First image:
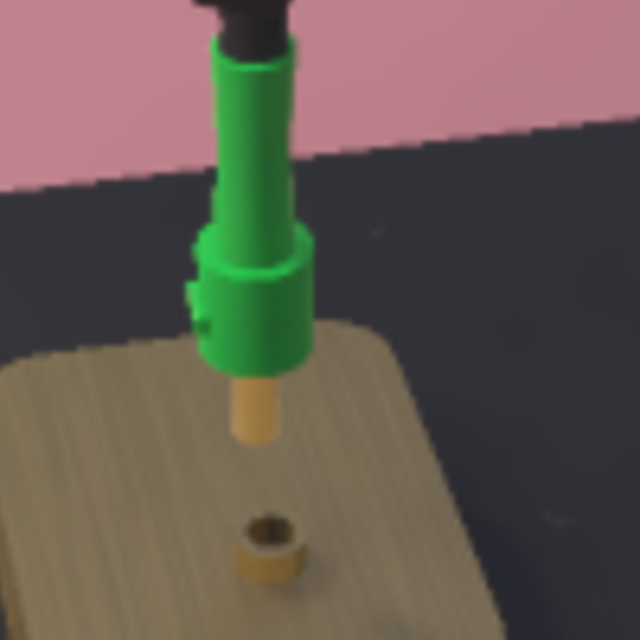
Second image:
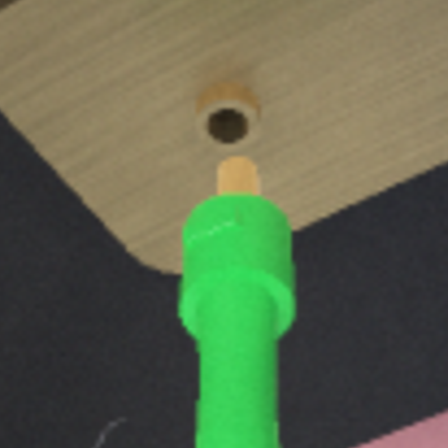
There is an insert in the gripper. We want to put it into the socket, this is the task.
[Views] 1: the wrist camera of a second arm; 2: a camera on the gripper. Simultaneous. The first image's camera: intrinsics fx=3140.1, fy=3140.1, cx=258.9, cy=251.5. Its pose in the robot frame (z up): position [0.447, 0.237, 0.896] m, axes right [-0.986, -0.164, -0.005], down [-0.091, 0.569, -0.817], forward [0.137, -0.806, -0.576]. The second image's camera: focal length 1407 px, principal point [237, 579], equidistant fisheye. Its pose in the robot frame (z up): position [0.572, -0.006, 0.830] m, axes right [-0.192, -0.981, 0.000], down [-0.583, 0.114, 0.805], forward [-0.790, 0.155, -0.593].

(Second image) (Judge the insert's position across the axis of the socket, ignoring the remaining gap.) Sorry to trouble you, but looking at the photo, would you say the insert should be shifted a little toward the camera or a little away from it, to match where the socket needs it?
away
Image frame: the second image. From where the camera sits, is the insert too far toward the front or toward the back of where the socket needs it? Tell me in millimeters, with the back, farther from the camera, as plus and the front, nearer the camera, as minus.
-1.8 mm
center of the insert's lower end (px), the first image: [256, 432]
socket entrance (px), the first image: [270, 532]
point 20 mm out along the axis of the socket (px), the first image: [269, 364]
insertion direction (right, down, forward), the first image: [0.00, 0.82, 0.58]
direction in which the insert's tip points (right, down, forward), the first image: [0.00, 0.82, 0.58]
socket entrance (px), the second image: [227, 126]
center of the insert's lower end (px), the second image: [237, 171]
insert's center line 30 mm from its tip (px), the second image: [237, 377]
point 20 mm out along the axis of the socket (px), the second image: [226, 241]
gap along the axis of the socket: 10.7 mm
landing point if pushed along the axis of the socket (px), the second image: [237, 112]
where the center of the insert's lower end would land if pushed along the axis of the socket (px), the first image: [257, 520]
